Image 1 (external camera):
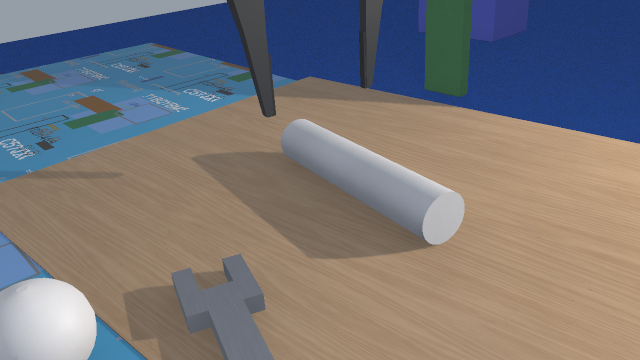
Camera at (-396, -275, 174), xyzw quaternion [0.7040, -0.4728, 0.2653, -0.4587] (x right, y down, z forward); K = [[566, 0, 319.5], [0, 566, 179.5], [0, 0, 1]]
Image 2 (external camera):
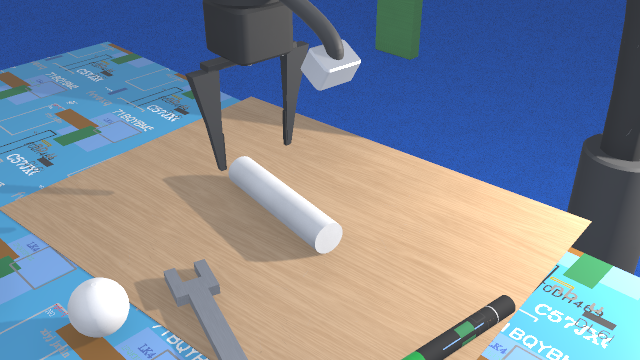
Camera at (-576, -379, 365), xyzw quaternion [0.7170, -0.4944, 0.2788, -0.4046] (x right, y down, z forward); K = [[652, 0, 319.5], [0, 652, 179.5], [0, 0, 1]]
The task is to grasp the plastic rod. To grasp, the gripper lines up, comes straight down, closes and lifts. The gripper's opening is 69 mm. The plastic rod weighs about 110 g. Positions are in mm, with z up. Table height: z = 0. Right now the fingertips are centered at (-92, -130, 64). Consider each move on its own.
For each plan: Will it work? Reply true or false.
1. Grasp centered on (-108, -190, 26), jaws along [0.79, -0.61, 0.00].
false
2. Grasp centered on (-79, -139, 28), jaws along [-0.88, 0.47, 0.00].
false
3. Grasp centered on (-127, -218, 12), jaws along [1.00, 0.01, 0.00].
false
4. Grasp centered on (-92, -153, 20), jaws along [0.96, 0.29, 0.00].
false
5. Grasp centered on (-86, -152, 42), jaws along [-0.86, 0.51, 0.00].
false
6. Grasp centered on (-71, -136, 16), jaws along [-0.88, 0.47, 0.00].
true
